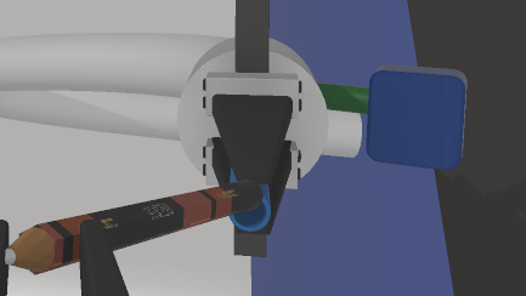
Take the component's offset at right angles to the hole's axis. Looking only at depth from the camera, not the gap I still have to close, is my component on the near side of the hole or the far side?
It's on the near side.

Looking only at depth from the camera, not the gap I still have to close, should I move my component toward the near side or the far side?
Toward the far side.

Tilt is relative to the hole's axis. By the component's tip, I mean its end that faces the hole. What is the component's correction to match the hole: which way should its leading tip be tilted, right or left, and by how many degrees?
Left, 18.5 degrees

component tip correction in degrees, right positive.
-18.5

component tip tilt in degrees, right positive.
18.5

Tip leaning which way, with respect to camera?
Away from the camera.
